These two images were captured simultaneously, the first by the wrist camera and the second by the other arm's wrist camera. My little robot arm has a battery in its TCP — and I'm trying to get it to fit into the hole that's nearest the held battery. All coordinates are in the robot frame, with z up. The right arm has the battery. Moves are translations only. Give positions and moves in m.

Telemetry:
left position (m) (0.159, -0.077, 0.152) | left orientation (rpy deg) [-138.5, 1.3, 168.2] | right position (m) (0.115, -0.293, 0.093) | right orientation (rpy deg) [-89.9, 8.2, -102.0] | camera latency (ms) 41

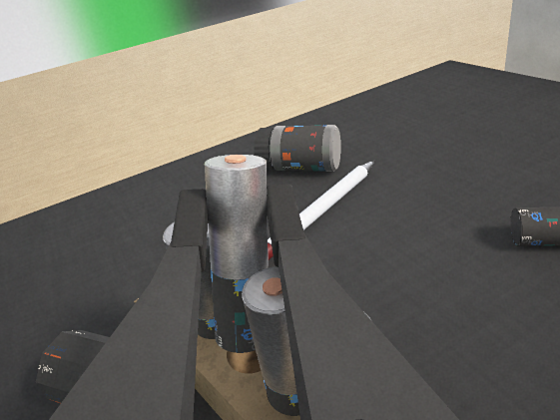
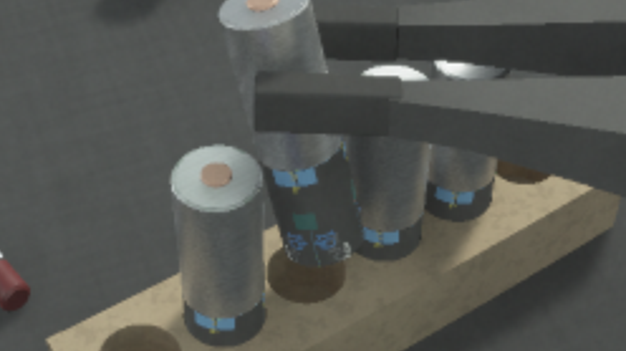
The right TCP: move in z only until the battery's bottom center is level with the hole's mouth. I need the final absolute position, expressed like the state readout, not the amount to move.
(0.115, -0.293, 0.078)
